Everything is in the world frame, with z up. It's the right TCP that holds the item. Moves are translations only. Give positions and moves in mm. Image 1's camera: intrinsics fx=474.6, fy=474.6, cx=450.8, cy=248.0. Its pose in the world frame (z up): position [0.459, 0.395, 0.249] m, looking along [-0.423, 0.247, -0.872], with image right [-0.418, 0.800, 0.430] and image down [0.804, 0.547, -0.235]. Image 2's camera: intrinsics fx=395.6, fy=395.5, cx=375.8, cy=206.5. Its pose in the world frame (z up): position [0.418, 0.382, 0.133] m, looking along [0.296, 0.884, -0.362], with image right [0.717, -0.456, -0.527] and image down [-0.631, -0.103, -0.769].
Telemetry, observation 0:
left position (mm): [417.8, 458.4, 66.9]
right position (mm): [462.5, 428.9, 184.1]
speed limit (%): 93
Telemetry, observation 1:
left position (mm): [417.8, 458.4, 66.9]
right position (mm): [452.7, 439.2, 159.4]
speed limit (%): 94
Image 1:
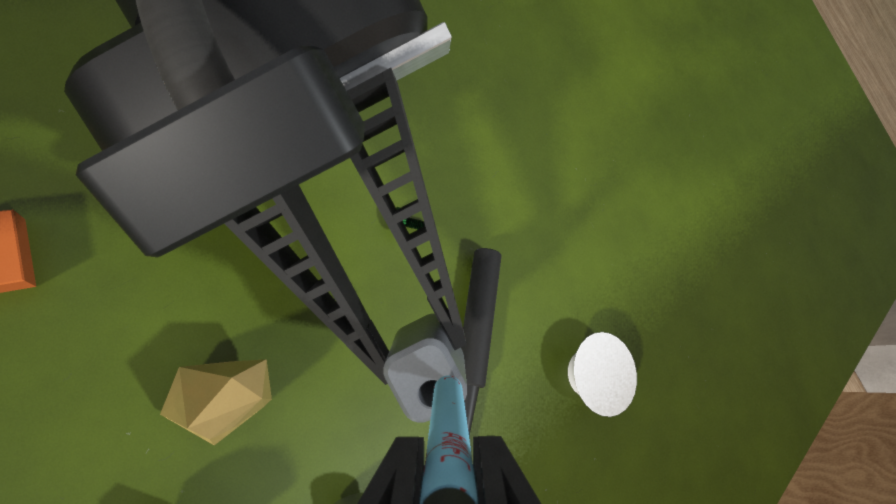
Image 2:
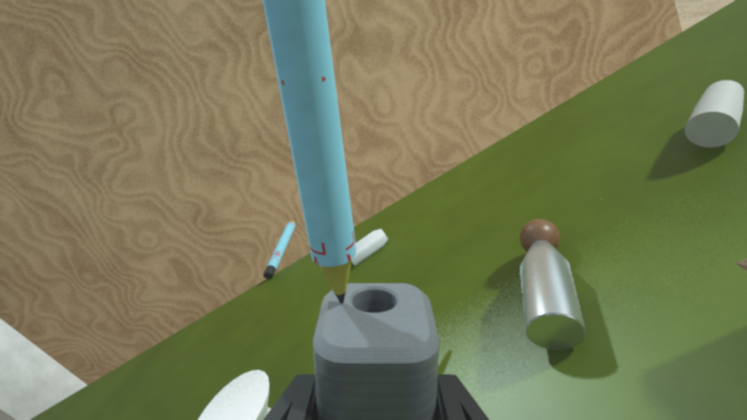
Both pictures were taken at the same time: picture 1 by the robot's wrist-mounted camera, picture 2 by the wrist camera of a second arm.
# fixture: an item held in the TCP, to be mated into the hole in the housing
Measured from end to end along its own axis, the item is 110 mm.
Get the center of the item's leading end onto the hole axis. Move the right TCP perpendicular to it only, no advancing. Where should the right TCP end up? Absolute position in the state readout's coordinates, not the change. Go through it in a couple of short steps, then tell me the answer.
Now at [452.7, 439.2, 159.4]
Move by [6.1, -1.7, -4.0]
x: 452.7 + 6.1 = 458.8
y: 439.2 - 1.7 = 437.5
z: 159.4 - 4.0 = 155.4
So: [458.8, 437.5, 155.4]

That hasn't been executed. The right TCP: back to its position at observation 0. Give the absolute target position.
[462.5, 428.9, 184.1]
